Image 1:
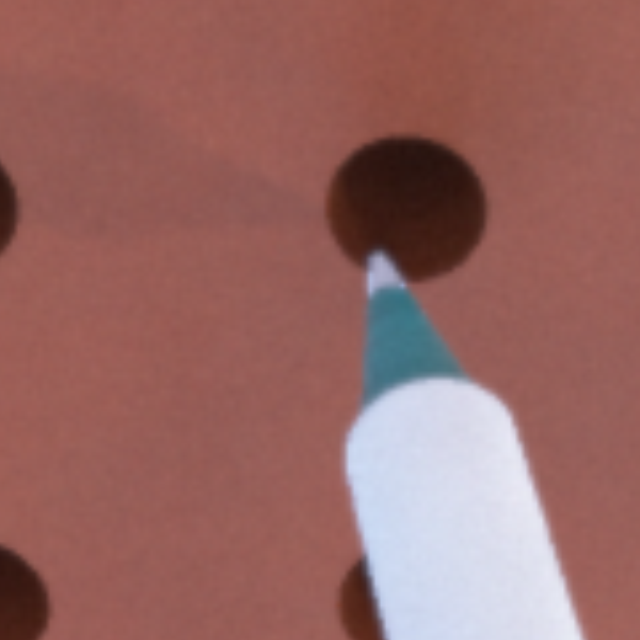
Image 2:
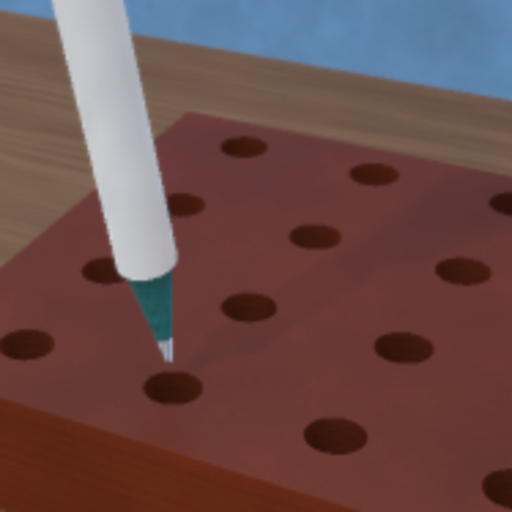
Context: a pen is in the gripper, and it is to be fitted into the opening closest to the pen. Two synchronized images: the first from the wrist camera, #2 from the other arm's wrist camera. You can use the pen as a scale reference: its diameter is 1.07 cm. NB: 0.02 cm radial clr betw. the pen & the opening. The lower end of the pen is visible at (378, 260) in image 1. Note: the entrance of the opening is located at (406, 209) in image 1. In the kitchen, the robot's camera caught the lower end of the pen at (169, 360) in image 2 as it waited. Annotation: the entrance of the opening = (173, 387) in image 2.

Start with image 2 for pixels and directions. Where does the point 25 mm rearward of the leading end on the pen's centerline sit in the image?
(145, 252)

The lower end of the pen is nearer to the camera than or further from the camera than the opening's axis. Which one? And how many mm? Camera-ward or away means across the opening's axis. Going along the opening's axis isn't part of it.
2.4 mm further

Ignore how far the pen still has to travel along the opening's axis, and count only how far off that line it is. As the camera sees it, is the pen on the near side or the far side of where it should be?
the far side

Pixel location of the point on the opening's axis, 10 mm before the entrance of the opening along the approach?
(173, 342)

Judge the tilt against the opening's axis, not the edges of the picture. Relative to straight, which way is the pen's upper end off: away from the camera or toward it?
Its upper end is off toward the camera.

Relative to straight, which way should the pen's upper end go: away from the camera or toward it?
Its upper end should go away from the camera.

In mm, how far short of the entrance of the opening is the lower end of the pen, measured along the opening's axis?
4.5 mm

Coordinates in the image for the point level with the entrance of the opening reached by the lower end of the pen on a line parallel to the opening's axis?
(169, 380)

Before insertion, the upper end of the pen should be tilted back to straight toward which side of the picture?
Right

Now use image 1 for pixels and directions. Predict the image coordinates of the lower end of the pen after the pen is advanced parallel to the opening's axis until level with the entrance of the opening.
(381, 232)

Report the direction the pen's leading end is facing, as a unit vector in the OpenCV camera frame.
[-0.23, -0.56, 0.79]

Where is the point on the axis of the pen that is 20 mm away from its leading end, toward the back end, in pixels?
(423, 423)
